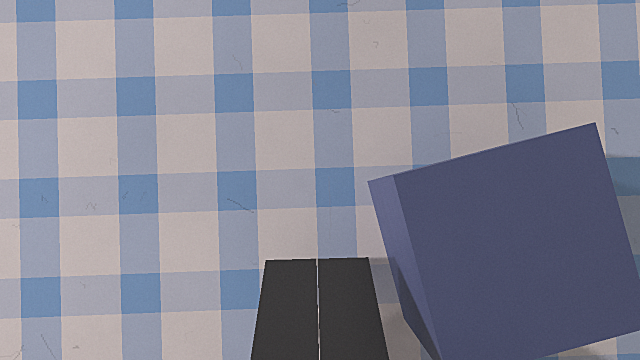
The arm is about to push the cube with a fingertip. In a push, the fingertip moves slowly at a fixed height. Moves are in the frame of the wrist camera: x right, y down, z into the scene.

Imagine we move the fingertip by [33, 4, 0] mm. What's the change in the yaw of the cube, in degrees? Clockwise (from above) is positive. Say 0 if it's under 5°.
-36

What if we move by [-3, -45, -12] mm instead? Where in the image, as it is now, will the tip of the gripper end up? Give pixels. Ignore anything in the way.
[301, 82]

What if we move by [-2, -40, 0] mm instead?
[309, 115]
